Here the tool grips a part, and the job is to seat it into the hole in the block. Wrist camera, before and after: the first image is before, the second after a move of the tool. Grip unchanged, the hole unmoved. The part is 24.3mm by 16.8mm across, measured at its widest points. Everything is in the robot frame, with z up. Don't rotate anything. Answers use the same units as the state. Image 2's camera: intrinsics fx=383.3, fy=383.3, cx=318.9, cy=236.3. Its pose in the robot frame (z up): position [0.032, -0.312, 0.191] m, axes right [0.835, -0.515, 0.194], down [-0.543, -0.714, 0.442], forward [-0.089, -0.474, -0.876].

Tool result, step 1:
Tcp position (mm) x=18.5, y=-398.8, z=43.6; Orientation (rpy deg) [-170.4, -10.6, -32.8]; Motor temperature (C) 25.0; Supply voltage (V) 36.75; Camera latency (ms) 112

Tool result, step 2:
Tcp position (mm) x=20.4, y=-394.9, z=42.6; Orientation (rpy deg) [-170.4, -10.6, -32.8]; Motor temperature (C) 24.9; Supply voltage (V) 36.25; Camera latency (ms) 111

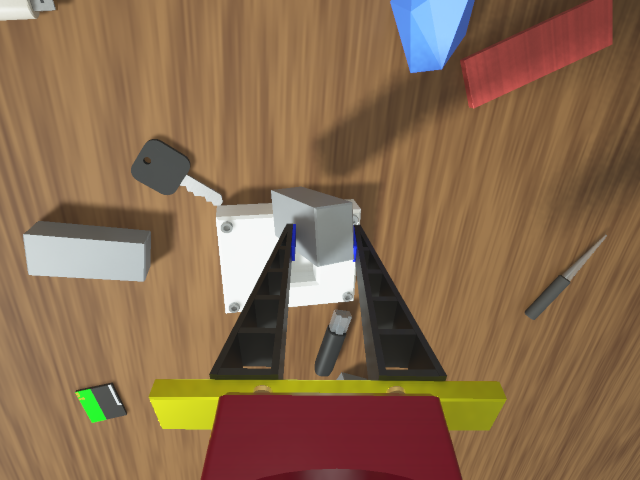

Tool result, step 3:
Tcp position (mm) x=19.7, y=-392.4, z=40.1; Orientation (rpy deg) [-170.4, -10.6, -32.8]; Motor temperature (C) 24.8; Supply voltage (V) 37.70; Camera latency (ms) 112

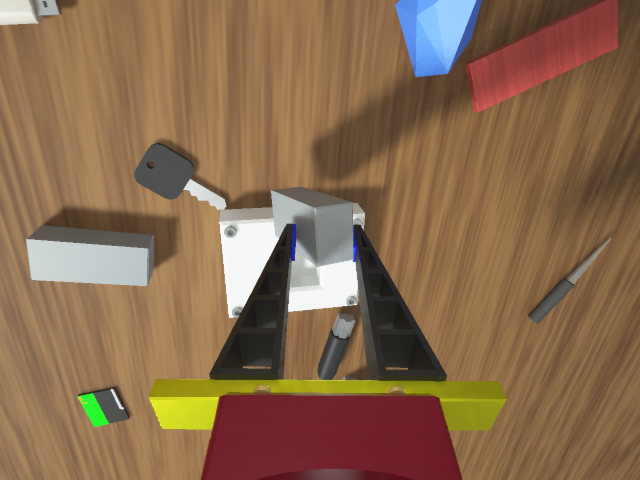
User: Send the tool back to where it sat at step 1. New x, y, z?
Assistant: x=18.5, y=-398.8, z=43.6

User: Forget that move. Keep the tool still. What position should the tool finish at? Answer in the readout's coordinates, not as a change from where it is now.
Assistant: x=19.7, y=-392.4, z=40.1
